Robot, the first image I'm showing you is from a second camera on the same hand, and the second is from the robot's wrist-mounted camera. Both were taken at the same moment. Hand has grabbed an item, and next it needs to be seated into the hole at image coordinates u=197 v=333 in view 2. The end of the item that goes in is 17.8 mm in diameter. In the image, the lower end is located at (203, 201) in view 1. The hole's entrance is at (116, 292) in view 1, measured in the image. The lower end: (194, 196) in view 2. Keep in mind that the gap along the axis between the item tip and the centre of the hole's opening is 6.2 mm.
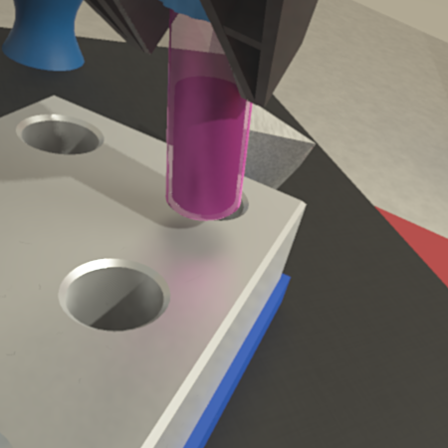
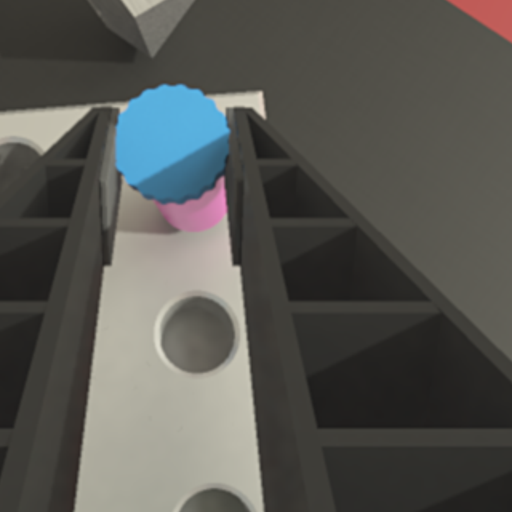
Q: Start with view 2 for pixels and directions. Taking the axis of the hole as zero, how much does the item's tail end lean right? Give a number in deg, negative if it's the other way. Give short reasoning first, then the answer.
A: Lower end at (194, 196)
50 mm back along its center line: (172, 145)
If it were straight, that would be at (198, 127)
The difference has a component of 26.3 px left
At about 5.27 px/mm, that's 26.3 / 5.27 = 5.0 mm
Its tail end leans asin(5.0 / 50) = 6° that way, so its lower end points right
Answer: -6
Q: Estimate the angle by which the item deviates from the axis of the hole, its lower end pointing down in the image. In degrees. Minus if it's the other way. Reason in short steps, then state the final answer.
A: Lower end at (194, 196)
50 mm back along its center line: (172, 145)
If it were straight, that would be at (198, 127)
The difference has a component of 16.8 px down in the image
At about 4.98 px/mm, that's 16.8 / 4.98 = 3.4 mm
Its tail end leans asin(3.4 / 50) = 4° that way, so its lower end points up in the image
Answer: -4
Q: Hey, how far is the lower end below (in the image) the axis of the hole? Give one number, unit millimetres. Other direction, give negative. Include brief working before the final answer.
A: Lower end at (194, 196), hole at (197, 333)
Gap along the axis ≈ 6.2 mm
Pushed straight in, it lands at (193, 203)
Its miss has a component of 130.5 px up in the image
Scale that way ≈ 4.05 px/mm
Offset = 130.5 / 4.05 = 32.2 mm
Answer: -32.2
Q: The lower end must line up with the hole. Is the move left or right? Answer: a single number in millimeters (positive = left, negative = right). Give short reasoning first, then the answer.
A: Lower end at (194, 196), hole at (197, 333)
Gap along the axis ≈ 6.2 mm
Pushed straight in, it lands at (193, 203)
Its miss has a component of 2.3 px left
Scale that way ≈ 4.07 px/mm
Offset = 2.3 / 4.07 = 0.6 mm
Answer: -0.6
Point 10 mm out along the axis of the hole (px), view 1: (122, 256)
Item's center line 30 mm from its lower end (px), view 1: (211, 88)
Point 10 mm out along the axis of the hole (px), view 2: (197, 328)
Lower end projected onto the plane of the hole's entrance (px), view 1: (199, 220)
